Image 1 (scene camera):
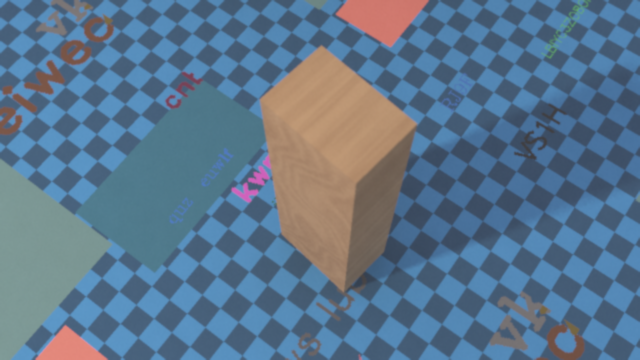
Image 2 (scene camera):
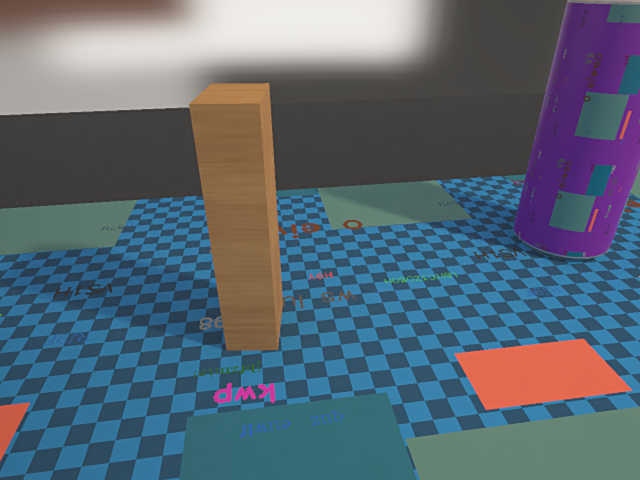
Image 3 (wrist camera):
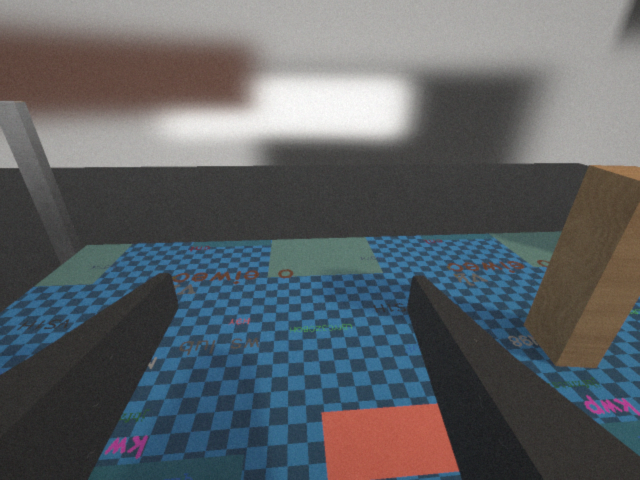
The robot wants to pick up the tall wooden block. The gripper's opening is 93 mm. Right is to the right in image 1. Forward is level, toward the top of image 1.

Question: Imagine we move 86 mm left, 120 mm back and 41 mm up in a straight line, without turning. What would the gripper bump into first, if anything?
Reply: Nothing
